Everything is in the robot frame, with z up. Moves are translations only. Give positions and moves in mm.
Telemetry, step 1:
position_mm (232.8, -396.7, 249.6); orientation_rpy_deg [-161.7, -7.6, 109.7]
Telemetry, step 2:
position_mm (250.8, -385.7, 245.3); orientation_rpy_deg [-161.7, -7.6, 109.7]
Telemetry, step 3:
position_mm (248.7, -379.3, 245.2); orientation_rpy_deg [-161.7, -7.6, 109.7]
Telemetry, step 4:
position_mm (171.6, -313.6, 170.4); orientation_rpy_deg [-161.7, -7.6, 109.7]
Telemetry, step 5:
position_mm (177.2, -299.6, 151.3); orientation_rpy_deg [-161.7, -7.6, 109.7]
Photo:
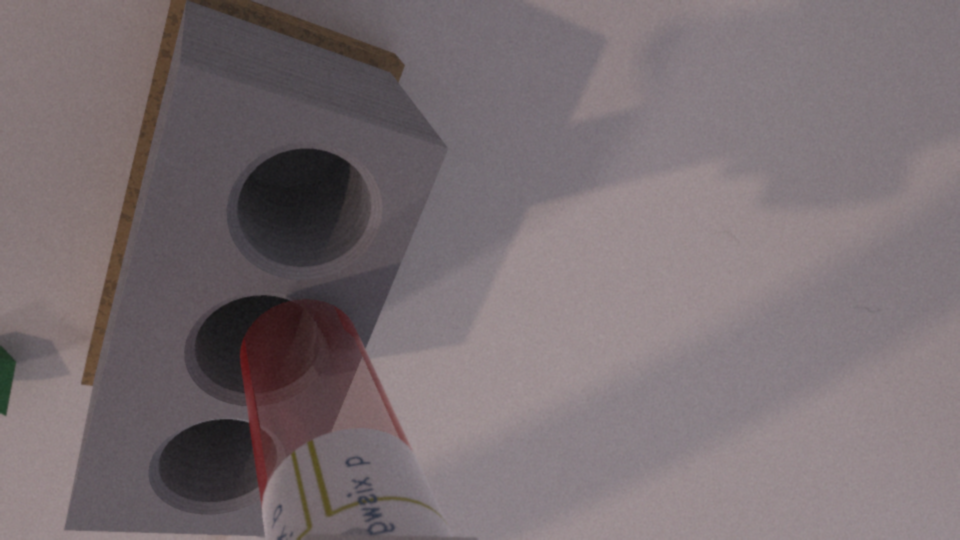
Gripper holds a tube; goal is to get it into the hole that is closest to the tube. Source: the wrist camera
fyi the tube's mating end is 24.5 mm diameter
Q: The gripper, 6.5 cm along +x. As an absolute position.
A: (242.2, -299.6, 151.3)

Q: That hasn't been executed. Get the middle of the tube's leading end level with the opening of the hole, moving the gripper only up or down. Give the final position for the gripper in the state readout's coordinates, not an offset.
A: (177.2, -299.6, 146.8)
